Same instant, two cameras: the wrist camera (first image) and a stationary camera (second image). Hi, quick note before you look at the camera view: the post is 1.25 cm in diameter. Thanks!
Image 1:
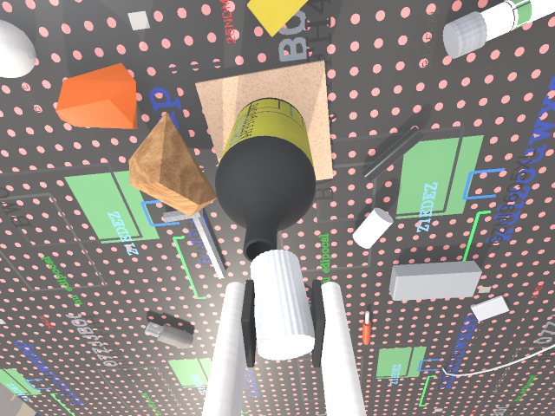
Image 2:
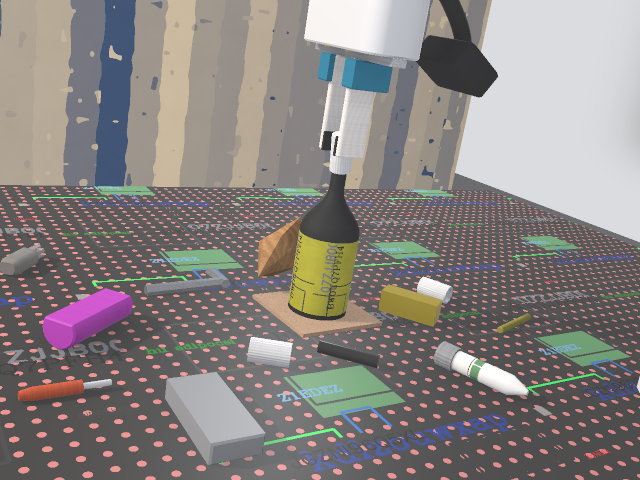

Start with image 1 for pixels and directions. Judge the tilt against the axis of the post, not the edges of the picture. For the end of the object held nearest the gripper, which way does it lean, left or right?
right
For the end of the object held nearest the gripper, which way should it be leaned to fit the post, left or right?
left
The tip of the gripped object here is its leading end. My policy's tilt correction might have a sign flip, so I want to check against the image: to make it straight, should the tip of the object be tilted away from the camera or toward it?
The tip should be tilted away from the camera.
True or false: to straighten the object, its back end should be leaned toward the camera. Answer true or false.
true
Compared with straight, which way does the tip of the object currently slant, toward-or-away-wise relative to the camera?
Toward the camera
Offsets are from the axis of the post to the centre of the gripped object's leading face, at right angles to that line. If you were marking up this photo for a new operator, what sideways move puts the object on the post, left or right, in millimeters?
Left, 5.6 mm
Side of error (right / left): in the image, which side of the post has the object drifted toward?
Right
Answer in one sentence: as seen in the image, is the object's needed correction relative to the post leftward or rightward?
Its needed correction is leftward.
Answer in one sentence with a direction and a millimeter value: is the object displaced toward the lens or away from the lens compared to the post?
It is displaced 2.1 mm away from the lens.
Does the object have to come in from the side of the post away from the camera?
Yes
